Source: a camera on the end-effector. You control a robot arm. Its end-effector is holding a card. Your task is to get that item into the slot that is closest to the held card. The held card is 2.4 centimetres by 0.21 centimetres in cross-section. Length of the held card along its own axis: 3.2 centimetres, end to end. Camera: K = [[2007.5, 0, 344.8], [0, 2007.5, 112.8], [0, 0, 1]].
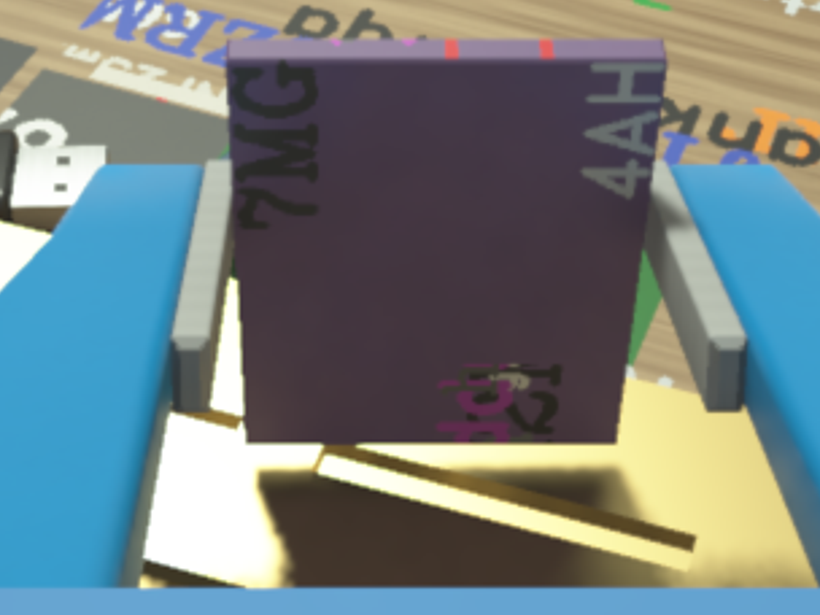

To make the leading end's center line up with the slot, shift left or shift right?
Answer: Right
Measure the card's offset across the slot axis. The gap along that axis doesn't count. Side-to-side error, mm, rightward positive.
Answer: -5 mm
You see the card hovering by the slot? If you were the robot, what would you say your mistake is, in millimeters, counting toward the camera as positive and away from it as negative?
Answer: -3 mm
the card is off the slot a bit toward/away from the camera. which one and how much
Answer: away, 3 mm
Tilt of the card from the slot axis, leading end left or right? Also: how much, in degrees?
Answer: 0 deg
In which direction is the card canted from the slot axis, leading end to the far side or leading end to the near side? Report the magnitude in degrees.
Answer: 1 deg to the far side
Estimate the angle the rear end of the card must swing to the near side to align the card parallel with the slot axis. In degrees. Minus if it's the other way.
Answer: -1
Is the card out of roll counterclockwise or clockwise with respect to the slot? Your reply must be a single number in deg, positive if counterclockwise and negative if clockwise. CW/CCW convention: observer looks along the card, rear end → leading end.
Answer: +19
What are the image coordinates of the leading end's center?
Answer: [429, 434]
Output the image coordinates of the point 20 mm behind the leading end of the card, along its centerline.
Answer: [439, 209]
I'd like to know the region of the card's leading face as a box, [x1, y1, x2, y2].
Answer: [244, 422, 616, 447]
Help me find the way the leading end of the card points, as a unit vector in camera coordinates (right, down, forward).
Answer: [0.00, 0.76, 0.65]
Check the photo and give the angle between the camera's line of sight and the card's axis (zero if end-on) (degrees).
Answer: 41
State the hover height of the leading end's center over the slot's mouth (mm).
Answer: 2
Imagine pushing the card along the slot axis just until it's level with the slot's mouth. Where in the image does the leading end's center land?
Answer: [428, 457]
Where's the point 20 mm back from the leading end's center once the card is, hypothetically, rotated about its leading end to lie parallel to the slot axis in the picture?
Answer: [439, 205]
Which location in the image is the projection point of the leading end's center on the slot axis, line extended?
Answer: [502, 479]
